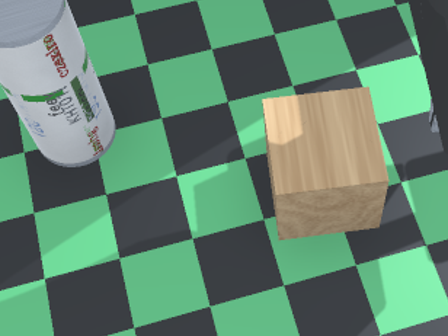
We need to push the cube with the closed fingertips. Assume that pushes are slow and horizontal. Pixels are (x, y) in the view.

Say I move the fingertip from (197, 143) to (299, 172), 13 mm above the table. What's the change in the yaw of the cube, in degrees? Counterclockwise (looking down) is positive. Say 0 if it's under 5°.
0

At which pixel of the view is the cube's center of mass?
(322, 165)

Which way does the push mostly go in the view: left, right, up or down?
right
